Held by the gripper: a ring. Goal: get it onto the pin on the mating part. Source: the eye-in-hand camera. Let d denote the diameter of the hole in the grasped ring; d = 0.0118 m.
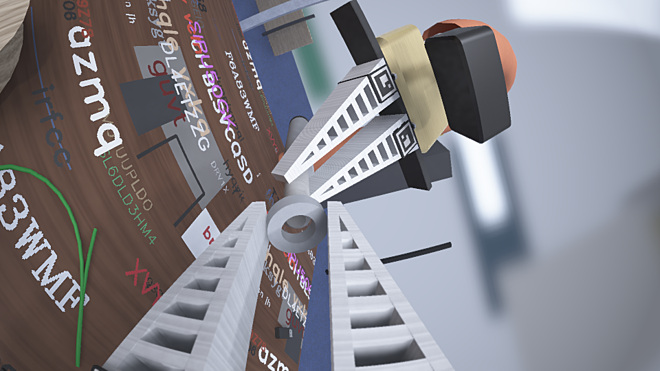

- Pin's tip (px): (296, 219)
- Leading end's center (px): (295, 220)
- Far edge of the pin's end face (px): (295, 227)
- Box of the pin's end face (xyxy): [286, 211, 305, 227]
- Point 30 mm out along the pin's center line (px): (295, 282)
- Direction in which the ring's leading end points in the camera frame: [-0.30, -0.45, 0.84]
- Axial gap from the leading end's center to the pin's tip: 4.7 mm
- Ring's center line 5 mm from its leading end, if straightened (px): (295, 229)
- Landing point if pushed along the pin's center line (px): (295, 212)
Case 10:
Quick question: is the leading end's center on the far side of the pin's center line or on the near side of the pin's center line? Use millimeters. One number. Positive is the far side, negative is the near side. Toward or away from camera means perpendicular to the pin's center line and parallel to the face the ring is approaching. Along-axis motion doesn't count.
-3.2
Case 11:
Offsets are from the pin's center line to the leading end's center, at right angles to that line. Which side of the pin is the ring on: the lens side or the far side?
the lens side
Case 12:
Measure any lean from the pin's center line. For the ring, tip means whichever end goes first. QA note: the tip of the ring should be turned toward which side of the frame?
Right
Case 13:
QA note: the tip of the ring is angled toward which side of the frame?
Left
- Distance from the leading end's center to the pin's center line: 3.2 mm
